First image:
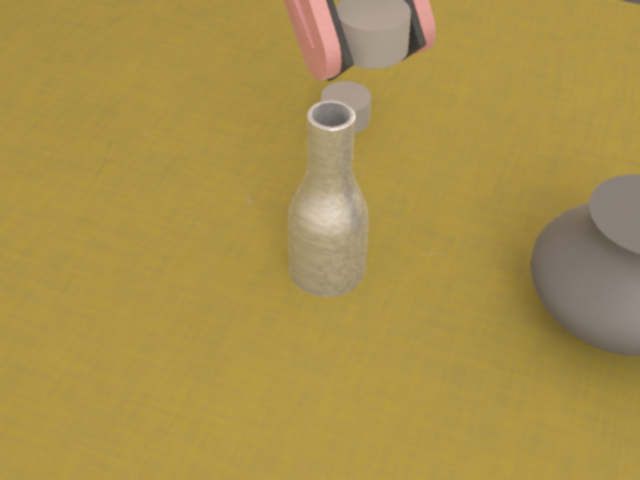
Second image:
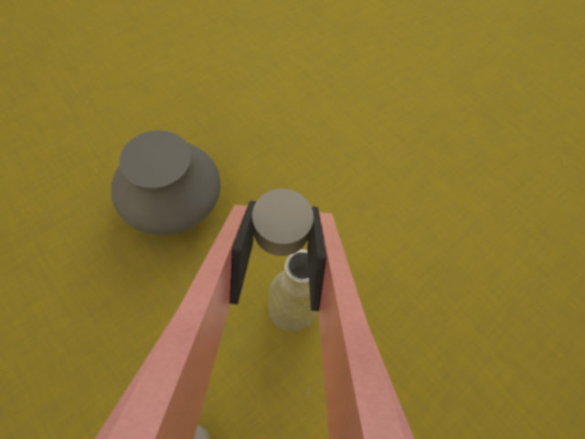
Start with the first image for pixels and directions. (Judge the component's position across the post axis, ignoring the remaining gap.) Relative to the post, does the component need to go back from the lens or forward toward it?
Forward toward the lens, 1.0 mm.
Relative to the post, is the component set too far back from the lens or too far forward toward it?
Too far back from the lens, 1.0 mm.
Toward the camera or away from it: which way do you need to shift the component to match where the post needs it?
Toward
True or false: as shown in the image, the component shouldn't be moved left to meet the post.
False
